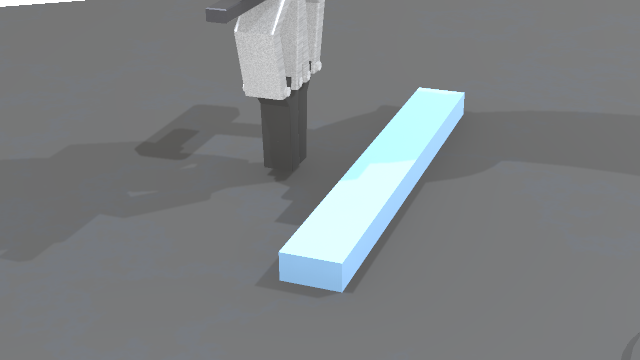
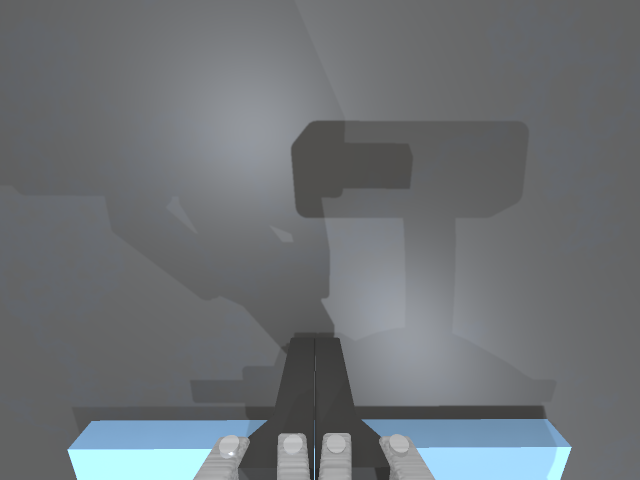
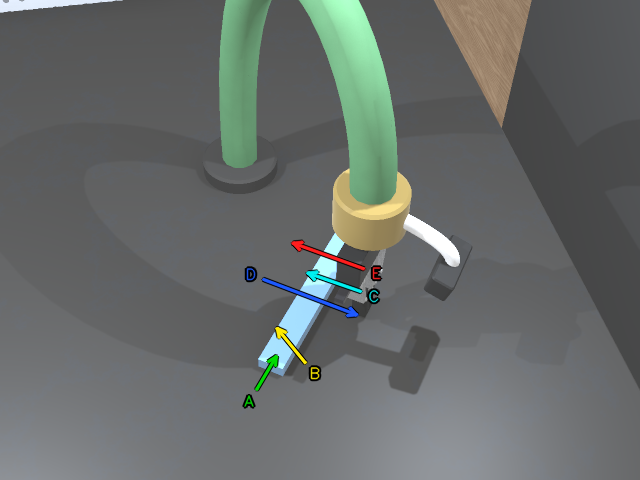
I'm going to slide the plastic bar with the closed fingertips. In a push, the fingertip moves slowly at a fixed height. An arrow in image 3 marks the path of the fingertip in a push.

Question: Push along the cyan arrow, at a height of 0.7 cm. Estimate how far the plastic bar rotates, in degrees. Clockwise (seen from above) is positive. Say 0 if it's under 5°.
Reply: -21
